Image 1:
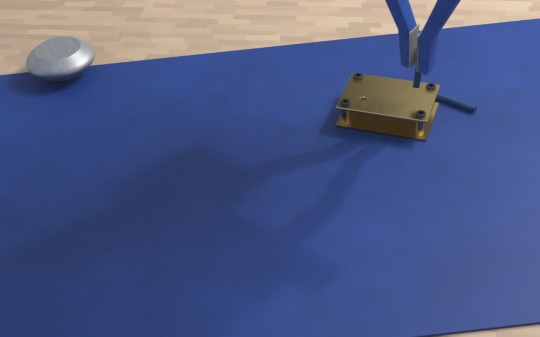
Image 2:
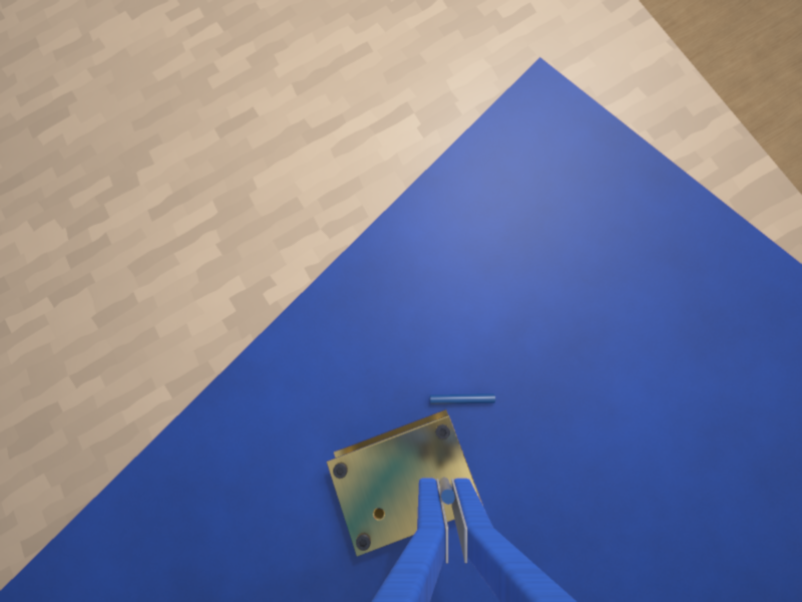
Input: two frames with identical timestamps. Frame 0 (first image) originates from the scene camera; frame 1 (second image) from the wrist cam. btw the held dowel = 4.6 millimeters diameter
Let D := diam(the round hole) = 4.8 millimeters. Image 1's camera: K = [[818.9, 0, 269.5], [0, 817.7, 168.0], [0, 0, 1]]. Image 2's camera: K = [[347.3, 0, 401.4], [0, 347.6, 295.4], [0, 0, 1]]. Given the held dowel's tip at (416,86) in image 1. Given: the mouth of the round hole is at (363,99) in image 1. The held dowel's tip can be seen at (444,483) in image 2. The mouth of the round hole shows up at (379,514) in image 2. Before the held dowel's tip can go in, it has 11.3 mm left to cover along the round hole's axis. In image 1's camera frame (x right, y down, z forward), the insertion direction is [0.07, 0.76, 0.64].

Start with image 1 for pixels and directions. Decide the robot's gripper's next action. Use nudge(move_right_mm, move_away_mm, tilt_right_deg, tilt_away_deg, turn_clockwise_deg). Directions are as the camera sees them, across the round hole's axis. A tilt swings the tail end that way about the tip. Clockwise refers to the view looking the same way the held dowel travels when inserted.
nudge(-34.3, 1.0, -5, -12, 0)
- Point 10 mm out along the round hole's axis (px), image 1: (363,86)
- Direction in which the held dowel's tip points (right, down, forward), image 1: [-0.05, 0.88, 0.48]
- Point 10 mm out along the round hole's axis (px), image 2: (376,525)
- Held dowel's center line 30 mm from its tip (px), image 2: (447,495)
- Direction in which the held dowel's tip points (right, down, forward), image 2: [0.08, 0.36, 0.93]
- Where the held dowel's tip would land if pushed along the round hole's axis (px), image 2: (442,473)
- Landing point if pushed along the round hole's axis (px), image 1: (415,100)

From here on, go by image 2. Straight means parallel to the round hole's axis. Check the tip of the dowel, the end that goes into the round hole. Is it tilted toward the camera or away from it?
Away from it
